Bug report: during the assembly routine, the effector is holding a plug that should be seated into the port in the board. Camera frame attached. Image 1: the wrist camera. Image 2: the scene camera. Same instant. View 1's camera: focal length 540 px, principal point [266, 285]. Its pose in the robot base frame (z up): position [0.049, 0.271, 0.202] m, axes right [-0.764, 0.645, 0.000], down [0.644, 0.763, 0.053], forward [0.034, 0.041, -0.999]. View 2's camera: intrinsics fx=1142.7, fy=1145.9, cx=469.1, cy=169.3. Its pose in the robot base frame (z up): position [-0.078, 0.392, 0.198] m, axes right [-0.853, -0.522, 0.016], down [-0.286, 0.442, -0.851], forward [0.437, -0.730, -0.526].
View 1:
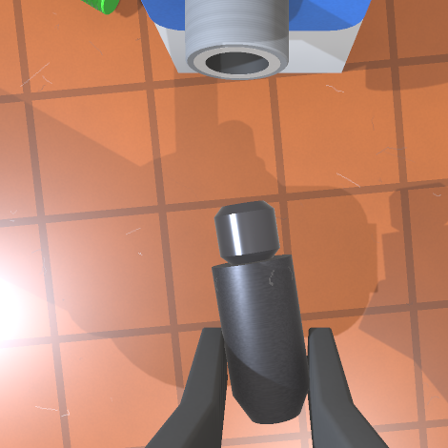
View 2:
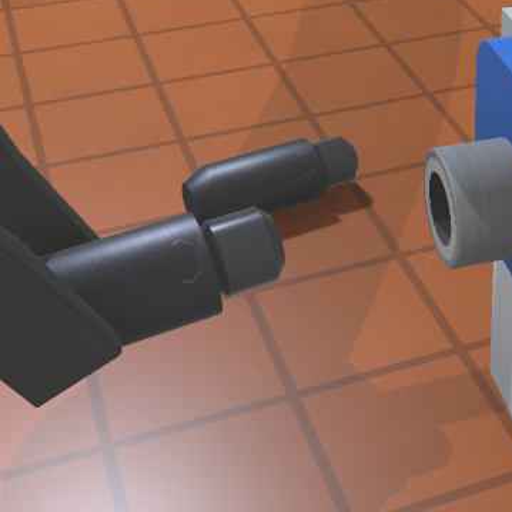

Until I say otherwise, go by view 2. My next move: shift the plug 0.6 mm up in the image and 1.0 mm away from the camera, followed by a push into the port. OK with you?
Not yet. Tilt the plug's tail end 7.9 degrees up in the image and 5.2 degrees away from the camera, pivoting on its tip. Then make that move, and slide it straight in.
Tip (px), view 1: [242, 203]
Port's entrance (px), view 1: [237, 63]
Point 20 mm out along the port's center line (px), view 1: [237, 148]
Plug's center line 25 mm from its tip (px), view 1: [258, 304]
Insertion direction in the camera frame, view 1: [0.00, -1.00, -0.05]
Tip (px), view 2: [275, 240]
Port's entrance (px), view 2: [439, 208]
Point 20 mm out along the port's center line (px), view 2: [342, 225]
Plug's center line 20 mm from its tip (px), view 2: [173, 273]
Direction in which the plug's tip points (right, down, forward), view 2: [0.89, -0.28, 0.36]
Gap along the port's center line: 33.3 mm
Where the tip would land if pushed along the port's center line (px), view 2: [441, 211]
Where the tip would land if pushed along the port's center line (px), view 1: [242, 63]
